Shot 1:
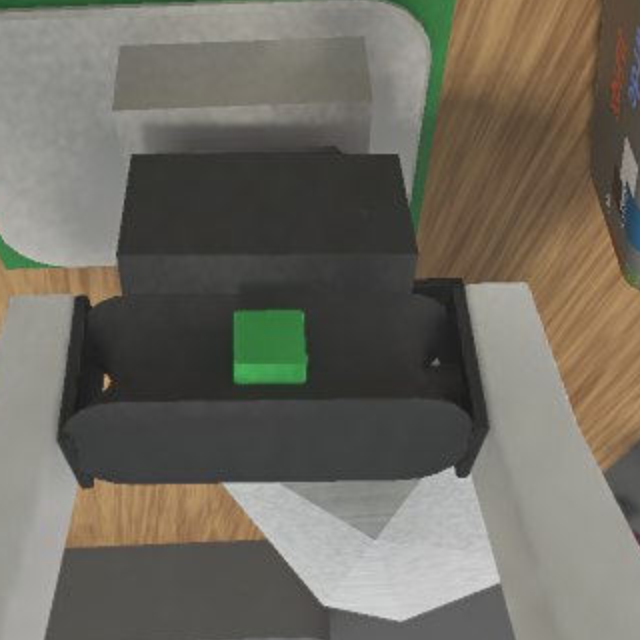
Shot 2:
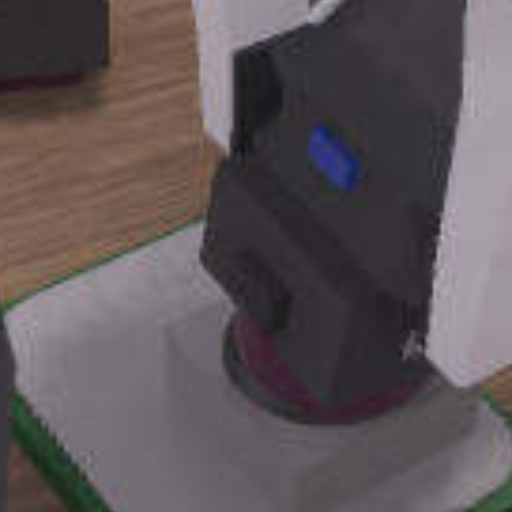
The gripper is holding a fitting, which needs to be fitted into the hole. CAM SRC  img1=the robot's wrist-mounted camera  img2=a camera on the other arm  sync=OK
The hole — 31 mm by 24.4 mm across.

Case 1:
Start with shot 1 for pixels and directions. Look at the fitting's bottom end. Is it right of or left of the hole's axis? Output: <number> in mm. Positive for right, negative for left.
2.1
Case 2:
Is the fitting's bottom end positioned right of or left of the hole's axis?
Right
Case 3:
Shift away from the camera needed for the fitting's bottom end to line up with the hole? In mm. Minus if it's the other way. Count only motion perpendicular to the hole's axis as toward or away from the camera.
0.1
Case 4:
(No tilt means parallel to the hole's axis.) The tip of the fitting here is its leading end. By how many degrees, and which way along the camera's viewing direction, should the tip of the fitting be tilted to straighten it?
10° toward the camera
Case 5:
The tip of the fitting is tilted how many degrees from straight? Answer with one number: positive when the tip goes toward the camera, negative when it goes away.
-10°
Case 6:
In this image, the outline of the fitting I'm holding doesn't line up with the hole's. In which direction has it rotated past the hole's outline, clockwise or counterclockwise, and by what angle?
Clockwise, 3°.
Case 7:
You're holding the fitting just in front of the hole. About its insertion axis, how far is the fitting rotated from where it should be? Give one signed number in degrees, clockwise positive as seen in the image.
+3°
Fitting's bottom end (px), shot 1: (264, 197)
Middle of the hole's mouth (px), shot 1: (249, 190)
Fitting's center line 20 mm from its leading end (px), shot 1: (266, 297)
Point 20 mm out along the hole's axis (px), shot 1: (251, 303)
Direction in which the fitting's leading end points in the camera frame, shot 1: [-0.04, -0.70, 0.72]
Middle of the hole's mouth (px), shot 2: (323, 349)
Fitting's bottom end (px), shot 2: (332, 350)
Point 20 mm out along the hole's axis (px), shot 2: (329, 252)
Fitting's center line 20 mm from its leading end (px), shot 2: (357, 245)
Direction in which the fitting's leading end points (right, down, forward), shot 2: [-0.18, 0.81, 0.55]
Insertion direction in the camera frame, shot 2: [-0.05, 0.77, 0.64]
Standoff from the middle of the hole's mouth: 1.6 mm
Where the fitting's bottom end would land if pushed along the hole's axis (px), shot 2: (331, 358)
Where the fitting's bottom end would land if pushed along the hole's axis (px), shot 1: (263, 189)
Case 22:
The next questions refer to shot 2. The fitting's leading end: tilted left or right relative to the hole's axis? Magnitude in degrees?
Left, 7°
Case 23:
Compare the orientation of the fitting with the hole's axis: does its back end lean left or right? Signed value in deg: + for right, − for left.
7
